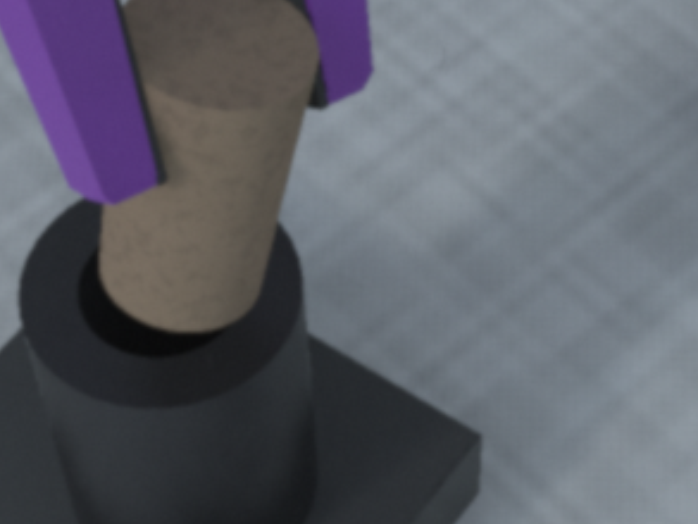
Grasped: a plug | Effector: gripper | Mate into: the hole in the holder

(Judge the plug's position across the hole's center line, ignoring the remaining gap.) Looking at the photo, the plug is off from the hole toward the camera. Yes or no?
Yes
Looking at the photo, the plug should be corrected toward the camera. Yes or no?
No
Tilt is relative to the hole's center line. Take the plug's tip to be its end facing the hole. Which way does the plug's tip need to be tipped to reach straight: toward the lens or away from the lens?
Away from the lens, by 6.4°.
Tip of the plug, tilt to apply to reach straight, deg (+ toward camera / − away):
-6.4°
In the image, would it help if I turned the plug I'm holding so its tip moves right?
Yes
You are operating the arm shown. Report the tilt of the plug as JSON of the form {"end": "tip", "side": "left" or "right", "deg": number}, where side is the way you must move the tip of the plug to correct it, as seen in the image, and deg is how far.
{"end": "tip", "side": "right", "deg": 12.5}
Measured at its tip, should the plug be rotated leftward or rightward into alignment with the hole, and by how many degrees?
Rightward, 12.5°
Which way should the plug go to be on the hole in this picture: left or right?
left
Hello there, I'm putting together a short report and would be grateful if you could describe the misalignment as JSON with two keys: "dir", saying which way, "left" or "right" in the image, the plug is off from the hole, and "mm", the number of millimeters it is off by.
{"dir": "right", "mm": 2}
